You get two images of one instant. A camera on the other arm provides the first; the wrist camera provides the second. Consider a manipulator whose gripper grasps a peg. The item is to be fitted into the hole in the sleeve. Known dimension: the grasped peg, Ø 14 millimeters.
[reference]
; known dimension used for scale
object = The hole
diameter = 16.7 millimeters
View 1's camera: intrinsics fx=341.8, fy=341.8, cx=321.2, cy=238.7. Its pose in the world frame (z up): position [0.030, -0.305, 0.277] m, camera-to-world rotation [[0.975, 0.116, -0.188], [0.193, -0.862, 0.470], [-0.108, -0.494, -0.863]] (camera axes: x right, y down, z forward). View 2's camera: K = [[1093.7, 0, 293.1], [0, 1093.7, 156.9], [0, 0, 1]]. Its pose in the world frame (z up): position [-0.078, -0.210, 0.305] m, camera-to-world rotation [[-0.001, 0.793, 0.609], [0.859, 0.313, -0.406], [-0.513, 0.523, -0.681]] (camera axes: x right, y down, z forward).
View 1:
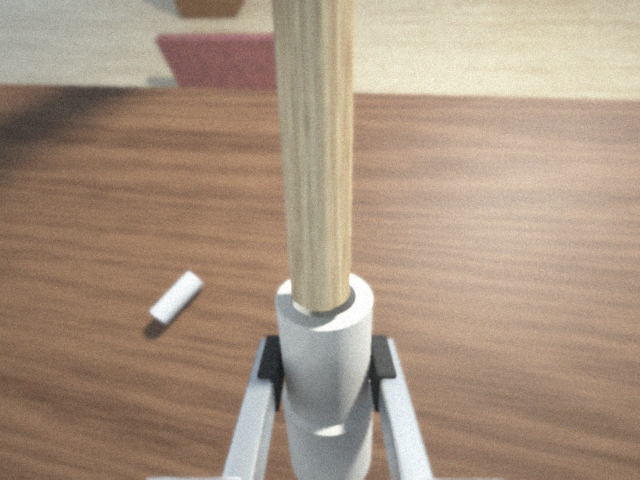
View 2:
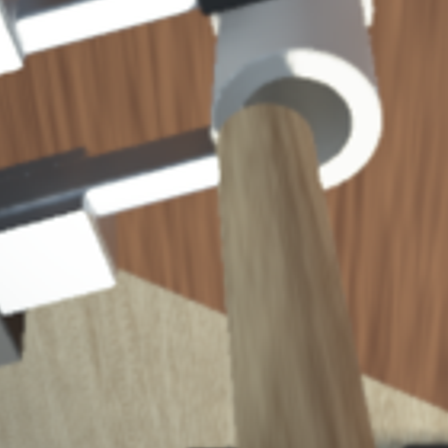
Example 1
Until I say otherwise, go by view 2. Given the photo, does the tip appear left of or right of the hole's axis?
left

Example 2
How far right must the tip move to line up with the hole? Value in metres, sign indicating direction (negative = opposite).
0.0047

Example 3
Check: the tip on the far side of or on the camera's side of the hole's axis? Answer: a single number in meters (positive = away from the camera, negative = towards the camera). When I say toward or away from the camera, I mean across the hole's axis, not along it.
0.0003

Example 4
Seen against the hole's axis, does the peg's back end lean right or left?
right

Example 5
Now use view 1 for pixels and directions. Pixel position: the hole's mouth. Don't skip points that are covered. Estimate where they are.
(323, 295)

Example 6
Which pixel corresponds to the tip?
(320, 298)

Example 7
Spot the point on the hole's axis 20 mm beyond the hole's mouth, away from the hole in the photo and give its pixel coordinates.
(320, 225)

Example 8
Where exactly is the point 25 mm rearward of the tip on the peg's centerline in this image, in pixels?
(318, 198)

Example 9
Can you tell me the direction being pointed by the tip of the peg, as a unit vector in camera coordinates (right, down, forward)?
[0.02, 0.91, 0.41]

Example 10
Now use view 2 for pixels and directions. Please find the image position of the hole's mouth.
(296, 125)

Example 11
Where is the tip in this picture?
(263, 137)

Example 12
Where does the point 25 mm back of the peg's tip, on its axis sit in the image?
(278, 248)

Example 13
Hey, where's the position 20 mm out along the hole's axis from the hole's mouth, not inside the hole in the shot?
(299, 209)

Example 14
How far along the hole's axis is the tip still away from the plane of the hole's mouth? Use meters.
0.0026 m

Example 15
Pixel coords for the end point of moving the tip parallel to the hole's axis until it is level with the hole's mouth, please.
(263, 127)

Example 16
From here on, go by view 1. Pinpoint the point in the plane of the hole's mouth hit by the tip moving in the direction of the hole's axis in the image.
(320, 307)

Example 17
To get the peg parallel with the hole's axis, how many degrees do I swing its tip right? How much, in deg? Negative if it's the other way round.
1

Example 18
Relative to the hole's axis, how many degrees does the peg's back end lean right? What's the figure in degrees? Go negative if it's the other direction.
1
